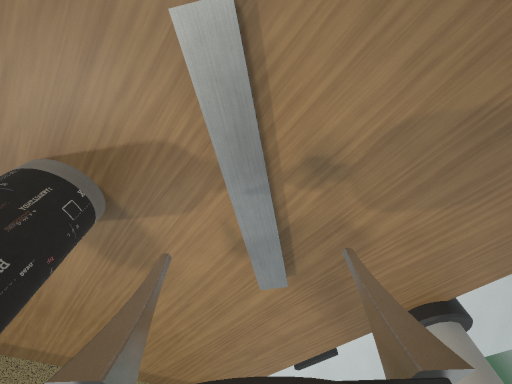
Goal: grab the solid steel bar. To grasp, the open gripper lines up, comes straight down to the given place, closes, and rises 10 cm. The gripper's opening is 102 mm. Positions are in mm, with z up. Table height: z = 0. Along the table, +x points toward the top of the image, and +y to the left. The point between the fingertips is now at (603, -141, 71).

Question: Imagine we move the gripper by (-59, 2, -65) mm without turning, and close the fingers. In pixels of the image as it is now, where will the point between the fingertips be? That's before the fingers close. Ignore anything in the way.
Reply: (253, 240)

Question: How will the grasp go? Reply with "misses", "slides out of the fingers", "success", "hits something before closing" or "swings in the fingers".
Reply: swings in the fingers

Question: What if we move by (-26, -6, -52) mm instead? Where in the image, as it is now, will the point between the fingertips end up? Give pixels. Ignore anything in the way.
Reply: (262, 224)

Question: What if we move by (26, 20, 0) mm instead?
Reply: (218, 220)

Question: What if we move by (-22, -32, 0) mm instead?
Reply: (306, 275)
